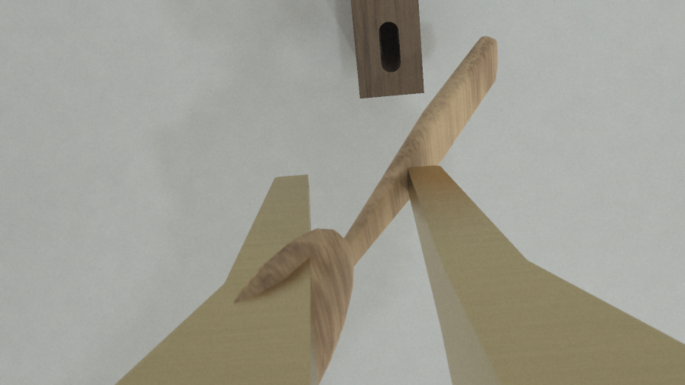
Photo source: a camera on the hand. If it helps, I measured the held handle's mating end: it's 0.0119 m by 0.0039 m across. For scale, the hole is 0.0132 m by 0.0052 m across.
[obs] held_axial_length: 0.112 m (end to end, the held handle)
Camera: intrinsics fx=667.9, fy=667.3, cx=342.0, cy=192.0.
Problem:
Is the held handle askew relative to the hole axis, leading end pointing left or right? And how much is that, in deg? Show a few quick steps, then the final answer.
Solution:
Leading end at [492, 52]
50 mm back along its center line: [402, 178]
If it were straight, that would be at [541, 97]
The difference has a component of 127.0 px left
At about 6.07 px/mm, that's 127.0 / 6.07 = 20.9 mm
Its tail end leans asin(20.9 / 50) = 25° that way, so its leading end points right
=> right, 25 degrees

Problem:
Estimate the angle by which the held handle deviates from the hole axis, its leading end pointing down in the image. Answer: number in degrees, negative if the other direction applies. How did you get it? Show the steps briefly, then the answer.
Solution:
Leading end at [492, 52]
50 mm back along its center line: [402, 178]
If it were straight, that would be at [541, 97]
The difference has a component of 94.0 px down in the image
At about 5.83 px/mm, that's 94.0 / 5.83 = 16.1 mm
Its tail end leans asin(16.1 / 50) = 19° that way, so its leading end points up in the image
=> -19

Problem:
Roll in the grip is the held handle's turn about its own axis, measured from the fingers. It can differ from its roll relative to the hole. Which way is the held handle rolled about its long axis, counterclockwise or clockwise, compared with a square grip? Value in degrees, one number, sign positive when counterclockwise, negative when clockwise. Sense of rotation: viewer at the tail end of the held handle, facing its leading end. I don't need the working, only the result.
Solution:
8

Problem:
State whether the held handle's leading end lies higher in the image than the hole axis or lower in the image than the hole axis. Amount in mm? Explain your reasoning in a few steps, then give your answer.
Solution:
Leading end at [492, 52], hole at [389, 47]
Gap along the axis ≈ 23.5 mm
Pushed straight in, it lands at [478, 40]
Its miss has a component of 7.8 px up in the image
Scale that way ≈ 3.9 px/mm
Offset = 7.8 / 3.9 = 2.0 mm
=> higher, 2.0 mm

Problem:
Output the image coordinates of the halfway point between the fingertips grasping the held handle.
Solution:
[357, 178]

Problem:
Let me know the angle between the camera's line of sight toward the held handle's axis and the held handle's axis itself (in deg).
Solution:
31 degrees

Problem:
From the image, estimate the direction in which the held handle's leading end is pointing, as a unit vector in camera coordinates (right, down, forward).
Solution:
[0.47, -0.58, 0.67]

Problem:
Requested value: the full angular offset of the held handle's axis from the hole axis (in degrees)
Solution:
32 degrees
